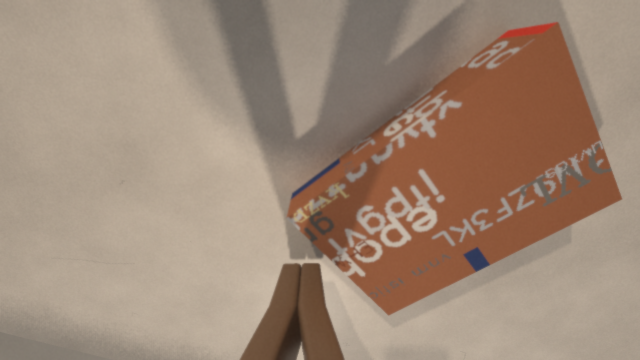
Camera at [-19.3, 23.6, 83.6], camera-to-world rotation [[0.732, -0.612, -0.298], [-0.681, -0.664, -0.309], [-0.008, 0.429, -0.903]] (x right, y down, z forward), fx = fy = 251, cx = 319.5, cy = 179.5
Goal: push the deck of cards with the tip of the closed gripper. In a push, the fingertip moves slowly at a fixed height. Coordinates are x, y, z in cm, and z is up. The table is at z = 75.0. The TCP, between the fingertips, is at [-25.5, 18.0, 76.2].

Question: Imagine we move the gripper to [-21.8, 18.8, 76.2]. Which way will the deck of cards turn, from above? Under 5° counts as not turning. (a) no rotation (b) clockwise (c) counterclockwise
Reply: b
